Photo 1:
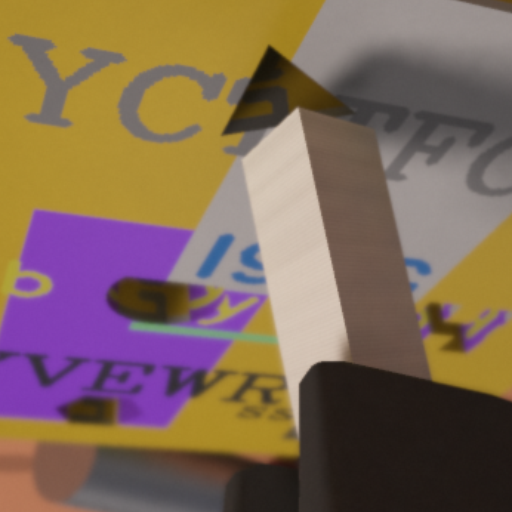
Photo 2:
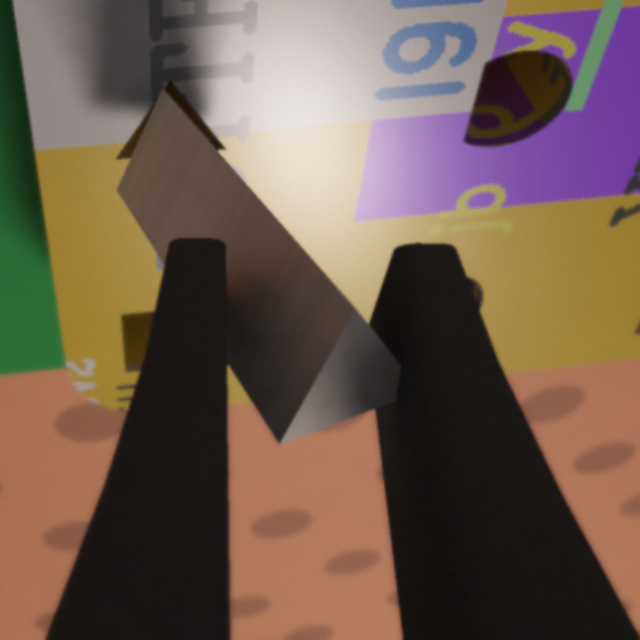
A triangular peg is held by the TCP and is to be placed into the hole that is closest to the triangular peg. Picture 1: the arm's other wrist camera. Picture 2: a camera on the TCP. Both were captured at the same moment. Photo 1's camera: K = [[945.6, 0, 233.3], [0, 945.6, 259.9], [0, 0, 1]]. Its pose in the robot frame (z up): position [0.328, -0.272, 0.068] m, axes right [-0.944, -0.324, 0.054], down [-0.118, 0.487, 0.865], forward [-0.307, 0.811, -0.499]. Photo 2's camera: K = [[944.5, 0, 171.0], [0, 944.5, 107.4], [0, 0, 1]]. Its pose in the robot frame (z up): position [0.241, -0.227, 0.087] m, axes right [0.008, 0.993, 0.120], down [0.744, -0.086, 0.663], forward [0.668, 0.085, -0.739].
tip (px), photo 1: x=304, y=133
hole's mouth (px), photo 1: x=282, y=100
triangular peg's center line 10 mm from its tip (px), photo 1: x=332, y=259
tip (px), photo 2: x=167, y=147
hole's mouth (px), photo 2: x=170, y=130
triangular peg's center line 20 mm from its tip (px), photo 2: x=263, y=268
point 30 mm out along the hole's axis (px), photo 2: x=219, y=408
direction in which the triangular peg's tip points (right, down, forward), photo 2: [-0.37, -0.43, 0.83]
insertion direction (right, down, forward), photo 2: [-0.12, -0.66, 0.74]
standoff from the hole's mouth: 3.5 mm
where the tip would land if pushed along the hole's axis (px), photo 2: x=163, y=121
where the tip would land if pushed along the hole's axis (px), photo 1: x=300, y=97
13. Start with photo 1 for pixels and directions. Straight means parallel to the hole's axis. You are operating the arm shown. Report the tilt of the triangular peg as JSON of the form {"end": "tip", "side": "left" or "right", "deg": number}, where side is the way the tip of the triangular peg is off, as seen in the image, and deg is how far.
{"end": "tip", "side": "left", "deg": 6}
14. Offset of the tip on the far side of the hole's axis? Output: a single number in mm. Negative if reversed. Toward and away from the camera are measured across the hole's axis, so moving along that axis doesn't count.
-0.1
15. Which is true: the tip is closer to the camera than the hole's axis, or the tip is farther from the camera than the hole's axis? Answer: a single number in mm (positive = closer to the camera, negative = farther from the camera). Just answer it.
0.1
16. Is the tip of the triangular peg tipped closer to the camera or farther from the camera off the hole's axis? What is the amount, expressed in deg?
20° closer
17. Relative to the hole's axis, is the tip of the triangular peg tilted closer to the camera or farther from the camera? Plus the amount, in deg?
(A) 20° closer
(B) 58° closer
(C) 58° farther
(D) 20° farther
A
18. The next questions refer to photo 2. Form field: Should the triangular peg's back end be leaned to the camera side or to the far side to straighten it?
The back end should be leaned 12° to the far side.
